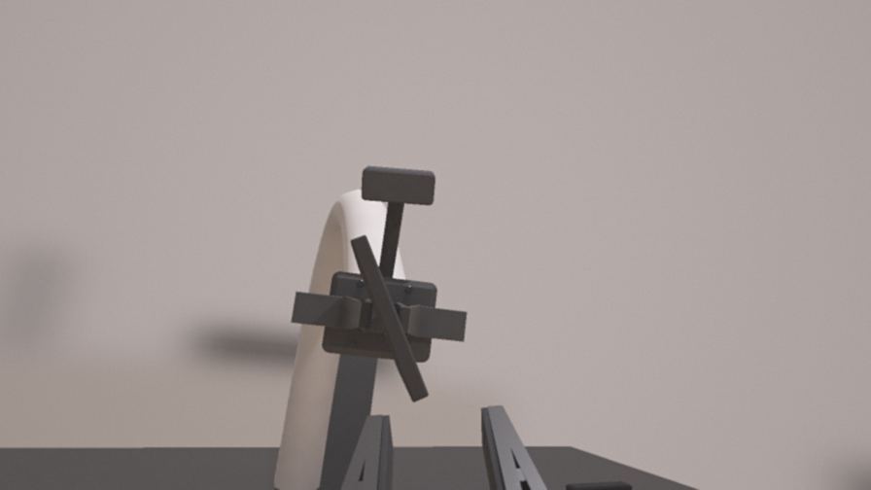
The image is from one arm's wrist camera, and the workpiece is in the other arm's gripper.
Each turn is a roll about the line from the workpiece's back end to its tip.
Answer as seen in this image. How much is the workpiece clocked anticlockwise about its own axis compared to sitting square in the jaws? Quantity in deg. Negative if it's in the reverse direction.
29
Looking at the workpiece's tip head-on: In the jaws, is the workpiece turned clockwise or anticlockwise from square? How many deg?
29° anticlockwise
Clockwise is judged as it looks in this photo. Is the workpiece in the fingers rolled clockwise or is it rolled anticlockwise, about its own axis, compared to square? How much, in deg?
29° anticlockwise
